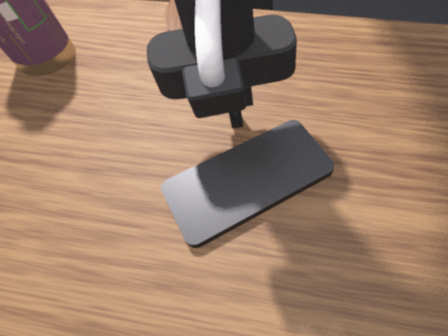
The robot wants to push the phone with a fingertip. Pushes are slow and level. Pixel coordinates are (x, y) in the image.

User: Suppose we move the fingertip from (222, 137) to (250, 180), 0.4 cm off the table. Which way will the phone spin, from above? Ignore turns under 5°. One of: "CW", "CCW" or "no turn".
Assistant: no turn
